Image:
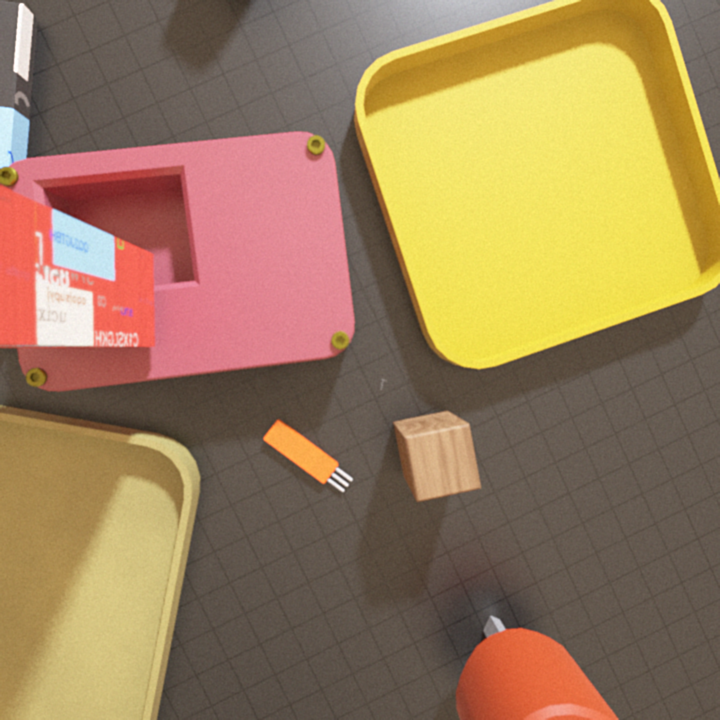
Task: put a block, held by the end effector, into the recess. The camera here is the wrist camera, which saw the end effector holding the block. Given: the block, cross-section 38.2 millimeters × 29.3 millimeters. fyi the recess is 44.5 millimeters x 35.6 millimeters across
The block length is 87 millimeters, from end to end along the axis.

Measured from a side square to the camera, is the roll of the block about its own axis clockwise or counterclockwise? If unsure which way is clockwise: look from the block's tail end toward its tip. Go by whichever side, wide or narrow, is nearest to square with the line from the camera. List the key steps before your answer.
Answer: Across its tip, its midline runs from (93, 254) to (95, 346)
Square to the camera, that would run from (102, 255) to (86, 346)
So it's rolled about 11° counterclockwise
Answer: Counterclockwise
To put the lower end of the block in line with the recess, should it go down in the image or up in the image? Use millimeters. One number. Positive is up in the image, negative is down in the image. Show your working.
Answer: Tip at (94, 301), recess at (117, 233)
Gap along the axis ≈ 4.1 mm
Pushed straight in, it lands at (100, 302)
Its miss has a component of 70.2 px down in the image
Scale that way ≈ 3.07 px/mm
Offset = 70.2 / 3.07 = 22.9 mm
Answer: 22.9
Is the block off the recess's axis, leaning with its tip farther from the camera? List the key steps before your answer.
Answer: If it were straight, the block would be seen about 23° from end-on
It's seen about 27° from end-on
Its tail end leans 27 - 23 = 4° farther from the camera, so its tip points closer to the camera
Answer: No
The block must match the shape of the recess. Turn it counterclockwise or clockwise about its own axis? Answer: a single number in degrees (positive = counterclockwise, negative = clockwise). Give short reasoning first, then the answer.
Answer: Across its tip, its midline runs from (93, 254) to (95, 346)
Matched to the recess, that would run from (88, 255) to (100, 346)
So it's rolled about 6° clockwise
Answer: 6
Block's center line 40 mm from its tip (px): (14, 286)
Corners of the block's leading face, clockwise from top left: (33, 255), (153, 254), (155, 346), (35, 347)
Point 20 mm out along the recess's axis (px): (89, 219)
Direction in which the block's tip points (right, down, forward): [0.00, -0.02, 1.00]
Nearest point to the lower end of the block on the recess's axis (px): (112, 231)
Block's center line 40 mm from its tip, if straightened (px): (24, 288)
